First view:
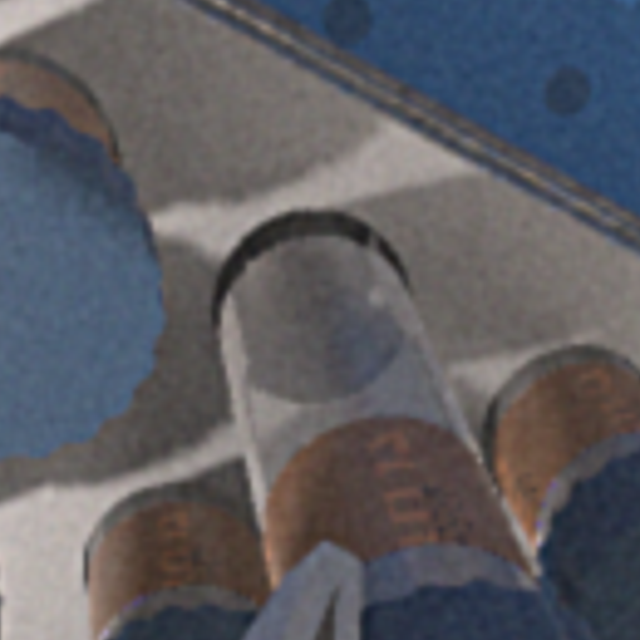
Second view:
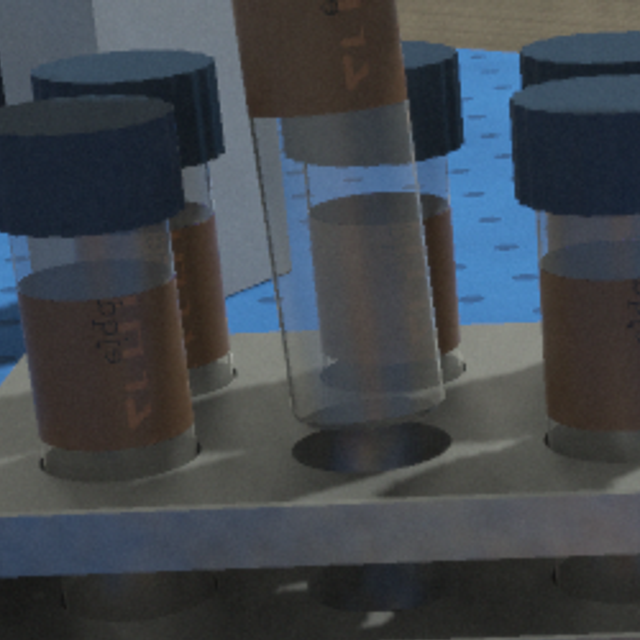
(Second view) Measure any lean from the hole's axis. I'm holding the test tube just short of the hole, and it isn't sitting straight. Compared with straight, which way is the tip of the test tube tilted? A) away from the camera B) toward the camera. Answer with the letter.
B

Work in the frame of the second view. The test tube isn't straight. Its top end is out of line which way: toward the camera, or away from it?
away

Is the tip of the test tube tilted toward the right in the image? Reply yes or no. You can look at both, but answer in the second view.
yes

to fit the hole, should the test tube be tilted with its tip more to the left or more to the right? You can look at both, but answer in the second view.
left

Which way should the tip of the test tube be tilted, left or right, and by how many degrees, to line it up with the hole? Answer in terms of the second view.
Left, 2 degrees
